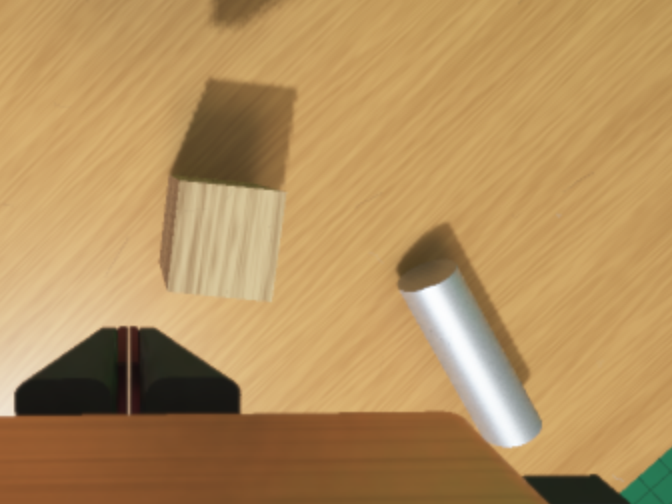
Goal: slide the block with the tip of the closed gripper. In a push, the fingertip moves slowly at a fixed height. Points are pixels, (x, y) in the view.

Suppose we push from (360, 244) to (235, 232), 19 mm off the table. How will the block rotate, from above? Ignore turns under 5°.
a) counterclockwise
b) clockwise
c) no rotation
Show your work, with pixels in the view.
In the view, it goes mostly left.
The center of mass is at (215, 231).
The push's line passes through the center of mass.
Pushing left, through the center of mass, slides it with almost no turn.
Answer: c
